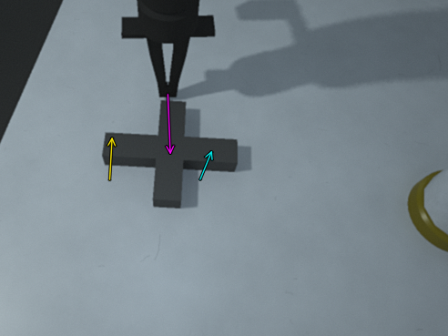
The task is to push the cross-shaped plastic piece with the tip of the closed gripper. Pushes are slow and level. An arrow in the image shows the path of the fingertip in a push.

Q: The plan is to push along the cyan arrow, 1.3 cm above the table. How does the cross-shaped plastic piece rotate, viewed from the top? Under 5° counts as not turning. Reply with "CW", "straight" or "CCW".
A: CCW

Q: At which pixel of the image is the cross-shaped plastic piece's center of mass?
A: (170, 152)

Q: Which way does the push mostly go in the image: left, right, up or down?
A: up
